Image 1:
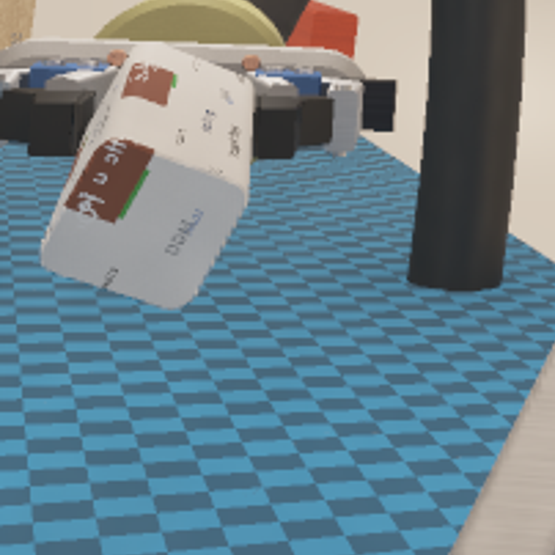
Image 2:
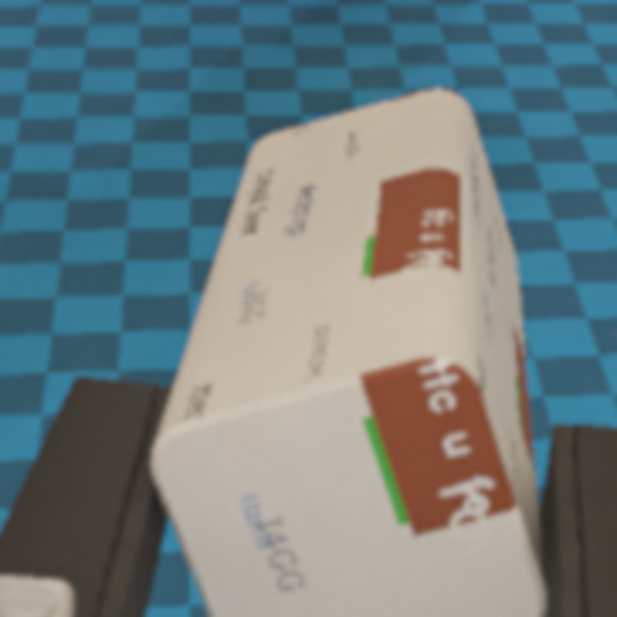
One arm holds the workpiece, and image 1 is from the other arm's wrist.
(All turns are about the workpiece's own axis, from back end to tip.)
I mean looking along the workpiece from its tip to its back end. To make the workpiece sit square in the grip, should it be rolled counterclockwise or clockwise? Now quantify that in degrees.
23° counterclockwise
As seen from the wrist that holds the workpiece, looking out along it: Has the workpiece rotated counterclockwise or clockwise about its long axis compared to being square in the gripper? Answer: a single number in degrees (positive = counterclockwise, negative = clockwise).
23
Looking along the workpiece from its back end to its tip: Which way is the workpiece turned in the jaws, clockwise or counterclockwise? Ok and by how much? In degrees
23° counterclockwise
